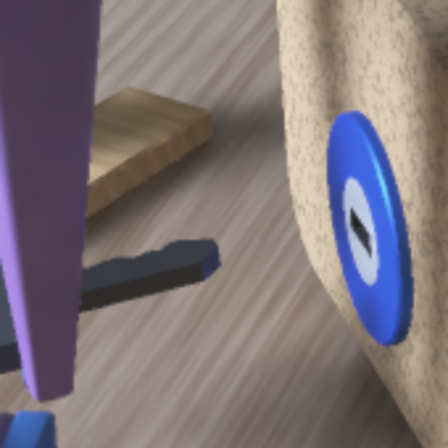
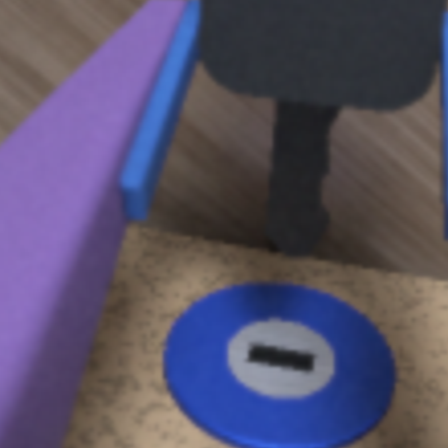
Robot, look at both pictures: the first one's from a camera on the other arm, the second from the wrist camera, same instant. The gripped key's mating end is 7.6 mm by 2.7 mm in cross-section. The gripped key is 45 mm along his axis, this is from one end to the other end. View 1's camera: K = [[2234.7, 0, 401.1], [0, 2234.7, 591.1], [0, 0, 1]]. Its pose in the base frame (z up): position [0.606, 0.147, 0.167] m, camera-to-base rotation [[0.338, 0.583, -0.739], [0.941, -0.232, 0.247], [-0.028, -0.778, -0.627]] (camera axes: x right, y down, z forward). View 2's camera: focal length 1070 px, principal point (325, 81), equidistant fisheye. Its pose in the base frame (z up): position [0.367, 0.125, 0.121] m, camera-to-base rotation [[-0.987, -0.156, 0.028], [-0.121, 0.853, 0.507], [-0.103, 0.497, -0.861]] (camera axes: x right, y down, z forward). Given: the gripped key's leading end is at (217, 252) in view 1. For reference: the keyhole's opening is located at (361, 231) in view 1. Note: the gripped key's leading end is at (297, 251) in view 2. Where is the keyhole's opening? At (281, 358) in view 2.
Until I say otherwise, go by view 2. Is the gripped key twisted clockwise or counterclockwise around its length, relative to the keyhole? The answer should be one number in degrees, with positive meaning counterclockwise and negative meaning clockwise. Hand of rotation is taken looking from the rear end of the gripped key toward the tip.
2
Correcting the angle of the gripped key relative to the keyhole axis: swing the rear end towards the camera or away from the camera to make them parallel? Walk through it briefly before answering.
Tip at (297, 251)
20 mm back along its center line: (313, 98)
If it were straight, that would be at (321, 103)
The difference has a component of 3.9 px away from the camera
At about 5.07 px/mm, that's 3.9 / 5.07 = 0.8 mm
Its rear end leans asin(0.8 / 20) = 2° that way, so its tip points towards the camera
So: Towards
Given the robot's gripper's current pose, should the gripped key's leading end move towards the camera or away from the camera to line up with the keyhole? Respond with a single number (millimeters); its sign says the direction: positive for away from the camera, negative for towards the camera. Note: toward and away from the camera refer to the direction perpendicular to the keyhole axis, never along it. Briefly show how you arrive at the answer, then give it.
View 2: tip at (297, 251), keyhole at (281, 358)
View 1: tip at (217, 252), keyhole at (361, 231)
Let g be the gap along the axis, d the offset away from view 2's camera, and s the offset to the right in view 2
s ≈ -0.1 mm
In view 2 it looks 12.3 mm out along the axis: 0.7 g + 0.71 d = 12.3
In view 1 it looks -0.9 mm across the axis (down is positive): 0.87 d - 0.49 s = -0.9
Solving: g = 18.7 mm, d = -1.1 mm
So: 1.1
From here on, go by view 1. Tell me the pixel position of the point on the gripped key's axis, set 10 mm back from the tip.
(139, 271)
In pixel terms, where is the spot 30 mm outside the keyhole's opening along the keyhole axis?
(128, 276)
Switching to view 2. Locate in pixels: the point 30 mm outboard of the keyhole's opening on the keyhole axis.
(312, 165)
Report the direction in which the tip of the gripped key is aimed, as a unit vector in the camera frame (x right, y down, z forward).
[-0.10, 0.88, 0.47]
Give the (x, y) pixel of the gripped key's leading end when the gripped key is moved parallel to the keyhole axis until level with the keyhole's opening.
(279, 363)
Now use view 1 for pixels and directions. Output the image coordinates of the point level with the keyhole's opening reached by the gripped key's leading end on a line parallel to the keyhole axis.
(360, 224)
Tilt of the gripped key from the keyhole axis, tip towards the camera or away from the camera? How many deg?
1° away
